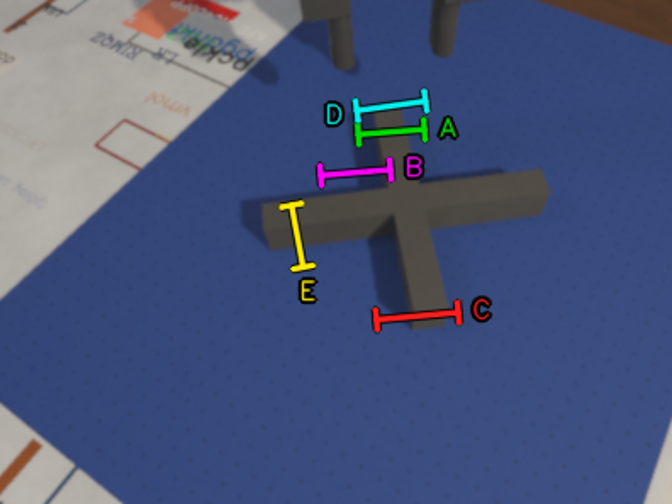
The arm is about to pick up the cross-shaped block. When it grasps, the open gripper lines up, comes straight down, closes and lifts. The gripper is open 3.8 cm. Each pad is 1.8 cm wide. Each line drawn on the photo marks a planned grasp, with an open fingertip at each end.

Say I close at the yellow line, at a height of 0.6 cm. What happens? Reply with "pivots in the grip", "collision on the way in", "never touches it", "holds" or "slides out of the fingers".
holds
